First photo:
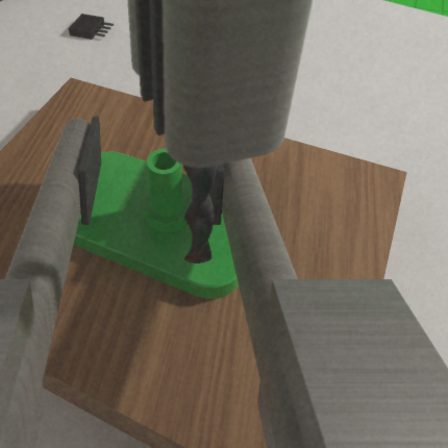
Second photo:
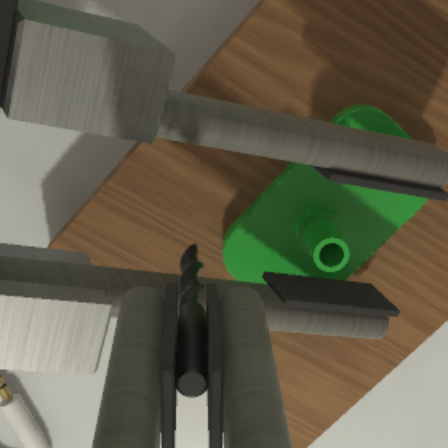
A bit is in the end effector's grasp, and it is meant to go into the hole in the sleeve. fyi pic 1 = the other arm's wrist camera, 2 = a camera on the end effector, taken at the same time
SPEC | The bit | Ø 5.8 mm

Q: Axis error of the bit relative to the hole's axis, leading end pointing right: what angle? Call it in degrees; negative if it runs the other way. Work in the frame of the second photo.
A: 0

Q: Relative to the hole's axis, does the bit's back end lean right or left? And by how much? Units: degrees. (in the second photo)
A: 0°

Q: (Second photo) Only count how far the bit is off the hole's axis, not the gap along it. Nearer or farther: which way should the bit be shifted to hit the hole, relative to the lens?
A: Farther

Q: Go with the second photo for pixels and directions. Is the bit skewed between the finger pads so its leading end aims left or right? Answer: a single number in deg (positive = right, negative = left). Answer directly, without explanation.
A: 0

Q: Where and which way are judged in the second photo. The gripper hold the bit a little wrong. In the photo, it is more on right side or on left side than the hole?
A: Left side

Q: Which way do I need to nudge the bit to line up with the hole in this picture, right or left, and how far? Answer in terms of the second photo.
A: Right, 34 mm

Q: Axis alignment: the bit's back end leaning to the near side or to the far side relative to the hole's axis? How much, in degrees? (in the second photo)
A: 0°
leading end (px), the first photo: (198, 258)
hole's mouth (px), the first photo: (164, 160)
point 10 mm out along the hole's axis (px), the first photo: (162, 134)
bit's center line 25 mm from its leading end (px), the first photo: (199, 179)
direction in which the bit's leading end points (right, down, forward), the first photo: [0.05, 0.71, 0.70]
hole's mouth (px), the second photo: (331, 255)
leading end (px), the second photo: (192, 254)
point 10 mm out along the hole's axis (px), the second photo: (337, 267)
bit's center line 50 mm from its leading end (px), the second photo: (192, 335)
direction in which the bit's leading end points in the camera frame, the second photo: [0.00, -0.39, 0.92]
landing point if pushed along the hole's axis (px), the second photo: (192, 245)
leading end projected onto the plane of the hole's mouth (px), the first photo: (198, 277)
